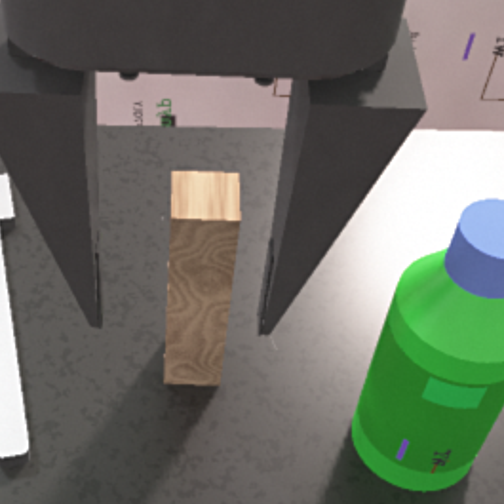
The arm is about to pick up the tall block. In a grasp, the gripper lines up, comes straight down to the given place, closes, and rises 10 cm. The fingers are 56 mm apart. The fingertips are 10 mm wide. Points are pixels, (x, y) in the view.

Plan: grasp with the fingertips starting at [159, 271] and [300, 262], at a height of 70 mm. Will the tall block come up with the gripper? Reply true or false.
true
